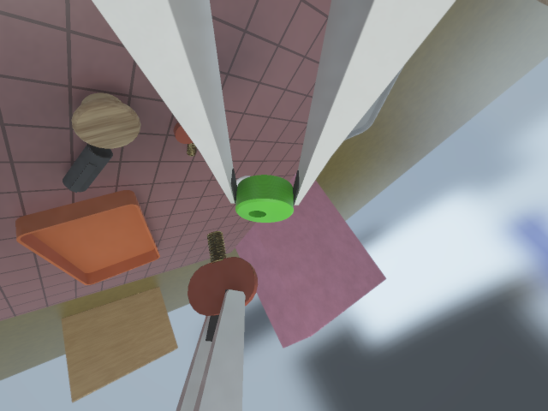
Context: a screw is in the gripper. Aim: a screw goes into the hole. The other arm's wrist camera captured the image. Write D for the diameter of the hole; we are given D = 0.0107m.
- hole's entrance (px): [257, 214]
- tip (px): [214, 234]
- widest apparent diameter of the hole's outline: 18 px
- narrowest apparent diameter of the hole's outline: 7 px
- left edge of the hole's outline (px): [248, 213]
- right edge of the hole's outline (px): [266, 214]
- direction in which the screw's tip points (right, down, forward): [-0.24, -0.86, 0.45]
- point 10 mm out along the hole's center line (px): [256, 230]
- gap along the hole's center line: 10 mm
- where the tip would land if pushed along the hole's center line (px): [216, 219]
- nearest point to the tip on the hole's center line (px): [256, 229]
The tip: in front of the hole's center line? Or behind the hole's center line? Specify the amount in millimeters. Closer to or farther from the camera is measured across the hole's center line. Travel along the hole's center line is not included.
behind, 13 mm
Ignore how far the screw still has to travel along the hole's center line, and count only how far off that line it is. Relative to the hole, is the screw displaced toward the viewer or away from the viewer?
Away from the viewer
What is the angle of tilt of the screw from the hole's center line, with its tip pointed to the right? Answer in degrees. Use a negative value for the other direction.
-15
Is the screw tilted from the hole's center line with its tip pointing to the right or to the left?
left
